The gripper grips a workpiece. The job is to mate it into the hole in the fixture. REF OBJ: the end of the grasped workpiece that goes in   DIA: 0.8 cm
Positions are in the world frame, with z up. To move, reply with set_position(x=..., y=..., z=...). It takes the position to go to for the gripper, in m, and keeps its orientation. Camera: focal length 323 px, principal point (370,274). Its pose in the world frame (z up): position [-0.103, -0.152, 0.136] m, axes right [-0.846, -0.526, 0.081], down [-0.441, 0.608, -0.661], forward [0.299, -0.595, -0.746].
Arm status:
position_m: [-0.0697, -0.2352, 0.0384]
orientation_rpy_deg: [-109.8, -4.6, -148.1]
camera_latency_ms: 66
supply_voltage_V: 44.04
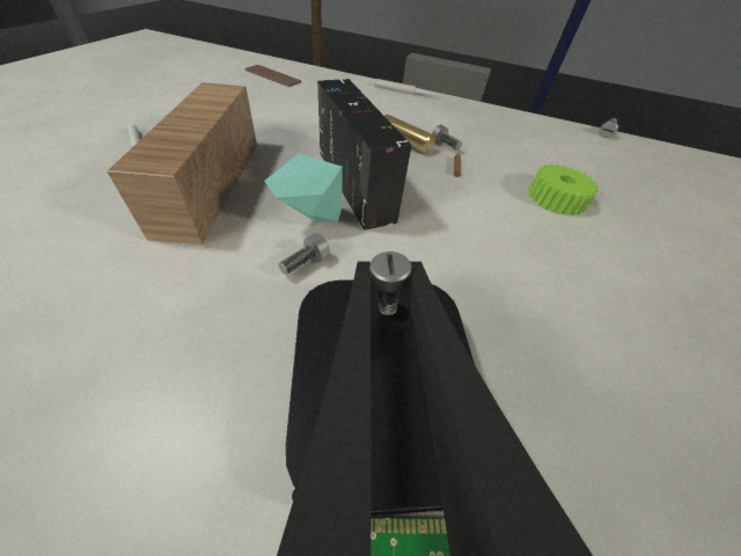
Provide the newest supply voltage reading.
44.04 V
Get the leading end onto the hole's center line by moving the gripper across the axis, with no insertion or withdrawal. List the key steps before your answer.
Now at [-0.0697, -0.2352, 0.0384]
Move by [-0.0043, -0.0039, 0.0000]
x: -0.0697 - 0.0043 = -0.0740
y: -0.2352 - 0.0039 = -0.2391
z: 0.0384 + 0.0000 = 0.0384
Answer: set_position(x=-0.0740, y=-0.2391, z=0.0384)
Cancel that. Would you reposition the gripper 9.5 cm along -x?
set_position(x=-0.1647, y=-0.2352, z=0.0384)
